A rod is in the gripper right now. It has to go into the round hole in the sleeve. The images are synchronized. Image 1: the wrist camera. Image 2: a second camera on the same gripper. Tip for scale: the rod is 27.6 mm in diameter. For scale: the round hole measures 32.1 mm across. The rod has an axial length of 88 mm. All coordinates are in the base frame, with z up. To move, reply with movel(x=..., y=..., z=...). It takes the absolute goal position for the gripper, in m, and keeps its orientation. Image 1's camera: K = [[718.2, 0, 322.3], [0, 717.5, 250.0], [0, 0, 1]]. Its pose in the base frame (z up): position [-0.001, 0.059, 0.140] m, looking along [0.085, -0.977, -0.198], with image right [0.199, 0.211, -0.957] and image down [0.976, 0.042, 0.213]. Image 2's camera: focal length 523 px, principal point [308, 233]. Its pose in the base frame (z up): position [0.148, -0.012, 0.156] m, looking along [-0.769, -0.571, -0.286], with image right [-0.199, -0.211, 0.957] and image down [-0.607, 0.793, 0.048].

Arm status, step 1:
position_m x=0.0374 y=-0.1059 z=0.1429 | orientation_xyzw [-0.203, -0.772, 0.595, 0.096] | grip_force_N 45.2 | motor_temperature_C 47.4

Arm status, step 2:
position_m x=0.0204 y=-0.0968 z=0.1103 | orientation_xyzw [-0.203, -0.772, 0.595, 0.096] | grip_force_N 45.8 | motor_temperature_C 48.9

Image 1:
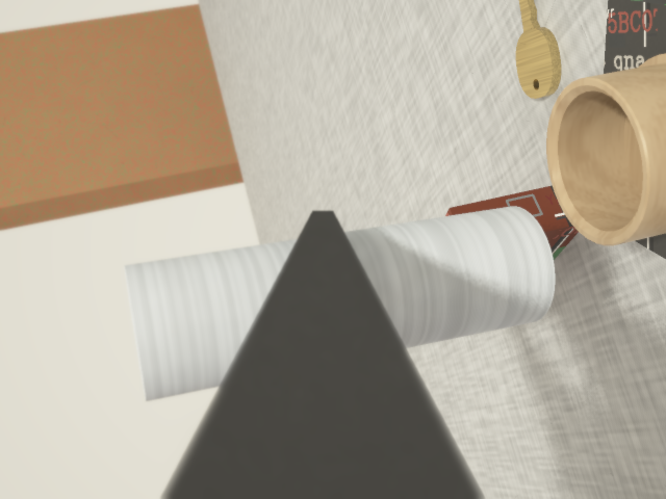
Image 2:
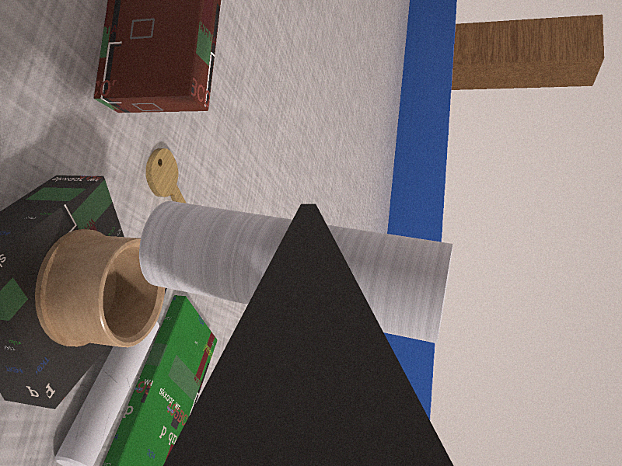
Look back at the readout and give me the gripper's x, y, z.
x=0.0204 y=-0.0968 z=0.1103

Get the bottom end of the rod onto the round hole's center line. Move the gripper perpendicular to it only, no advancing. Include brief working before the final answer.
Now at x=0.0204 y=-0.0968 z=0.1103
Move by x=-0.0200 y=0.0079 z=0.0000
x: 0.0204 - 0.0200 = 0.0004
y: -0.0968 + 0.0079 = -0.0889
z: 0.1103 + 0.0000 = 0.1103
Answer: movel(x=0.0004, y=-0.0889, z=0.1103)

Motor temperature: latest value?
48.9 C
